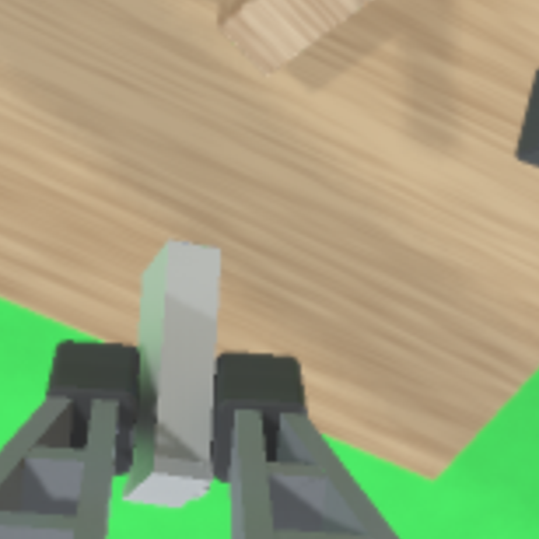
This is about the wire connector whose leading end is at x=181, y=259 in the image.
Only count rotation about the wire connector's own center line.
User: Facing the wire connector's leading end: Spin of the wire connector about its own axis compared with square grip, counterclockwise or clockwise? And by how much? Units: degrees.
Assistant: Counterclockwise, 15°
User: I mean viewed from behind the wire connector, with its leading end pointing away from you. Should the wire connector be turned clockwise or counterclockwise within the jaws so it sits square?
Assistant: Counterclockwise
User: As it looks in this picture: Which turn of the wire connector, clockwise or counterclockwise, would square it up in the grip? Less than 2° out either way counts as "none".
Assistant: Counterclockwise
